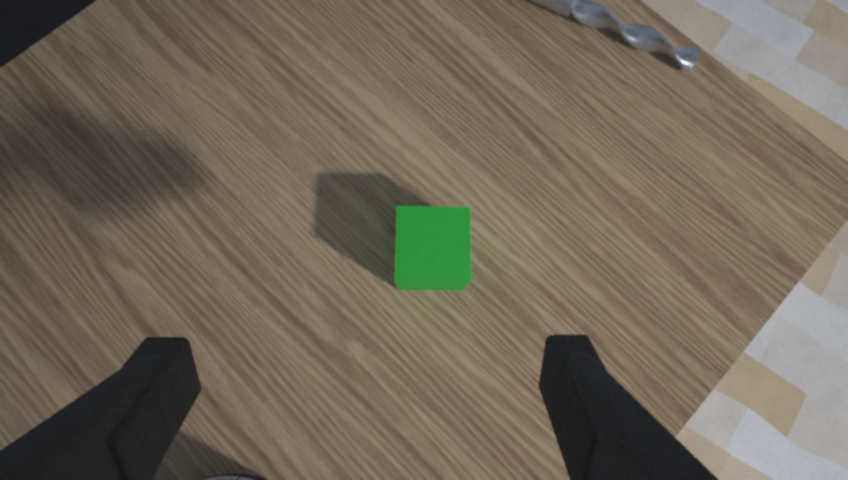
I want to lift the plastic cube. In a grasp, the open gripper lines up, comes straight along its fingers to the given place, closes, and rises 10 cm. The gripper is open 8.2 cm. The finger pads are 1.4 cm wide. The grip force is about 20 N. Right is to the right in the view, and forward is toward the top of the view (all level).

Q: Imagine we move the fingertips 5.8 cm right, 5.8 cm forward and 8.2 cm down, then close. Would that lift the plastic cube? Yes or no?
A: No

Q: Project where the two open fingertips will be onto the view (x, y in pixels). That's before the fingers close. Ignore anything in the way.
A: (430, 223) and (614, 224)

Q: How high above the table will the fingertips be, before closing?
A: 2.4 cm

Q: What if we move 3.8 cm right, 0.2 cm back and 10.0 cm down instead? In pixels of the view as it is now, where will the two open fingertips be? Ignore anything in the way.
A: (382, 364) and (565, 363)

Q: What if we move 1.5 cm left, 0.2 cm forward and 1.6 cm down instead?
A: (167, 354) and (470, 353)

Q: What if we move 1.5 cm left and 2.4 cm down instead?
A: (180, 362) and (466, 360)

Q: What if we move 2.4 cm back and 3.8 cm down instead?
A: (243, 445) and (513, 442)

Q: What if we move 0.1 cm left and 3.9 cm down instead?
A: (247, 363) and (504, 361)

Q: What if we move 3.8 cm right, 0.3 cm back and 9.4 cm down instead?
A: (383, 366) and (571, 365)

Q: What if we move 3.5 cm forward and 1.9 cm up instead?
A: (176, 195) and (554, 196)
